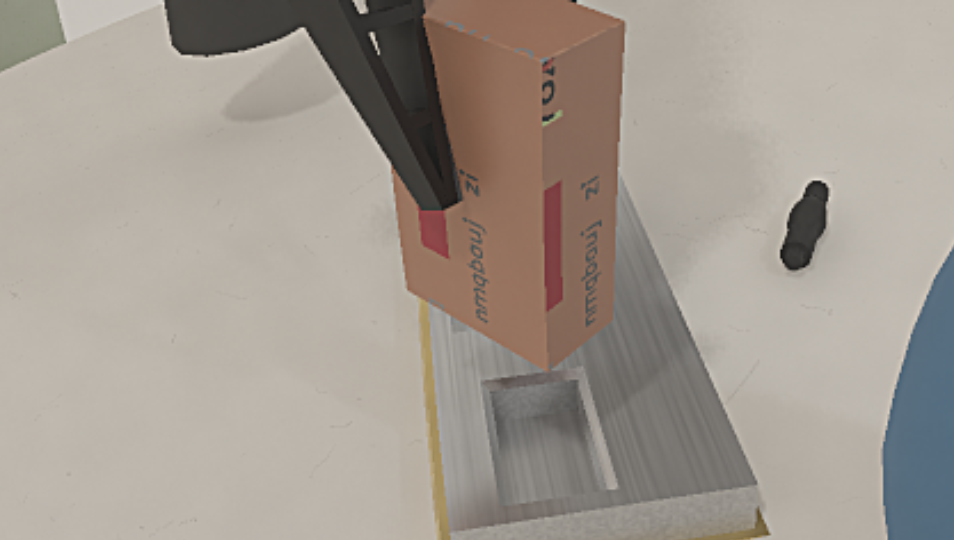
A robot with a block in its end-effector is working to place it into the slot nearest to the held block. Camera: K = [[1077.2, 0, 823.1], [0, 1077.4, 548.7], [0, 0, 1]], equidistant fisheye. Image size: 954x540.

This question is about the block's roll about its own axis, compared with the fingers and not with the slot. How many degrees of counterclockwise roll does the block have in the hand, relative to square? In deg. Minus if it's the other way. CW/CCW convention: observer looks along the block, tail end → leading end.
0.1

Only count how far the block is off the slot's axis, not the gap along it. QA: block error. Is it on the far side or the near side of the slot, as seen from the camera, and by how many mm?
Far side, 4.6 mm

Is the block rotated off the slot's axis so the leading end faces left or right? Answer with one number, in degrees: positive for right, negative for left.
-0.7

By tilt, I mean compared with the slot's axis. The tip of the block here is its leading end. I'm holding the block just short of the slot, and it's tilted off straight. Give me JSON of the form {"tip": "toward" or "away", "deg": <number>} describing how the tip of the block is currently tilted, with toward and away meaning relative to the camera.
{"tip": "away", "deg": 9.5}

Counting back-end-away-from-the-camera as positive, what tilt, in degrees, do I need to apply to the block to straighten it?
9.5 degrees

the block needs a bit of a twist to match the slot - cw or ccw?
cw

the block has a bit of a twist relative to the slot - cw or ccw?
ccw
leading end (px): x=507, y=305
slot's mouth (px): x=544, y=431
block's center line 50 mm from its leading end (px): x=497, y=96
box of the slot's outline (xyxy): [489, 372, 607, 499]
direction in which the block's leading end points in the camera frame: [-0.15, 0.60, 0.79]
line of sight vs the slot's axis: 52.6°
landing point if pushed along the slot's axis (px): x=517, y=421
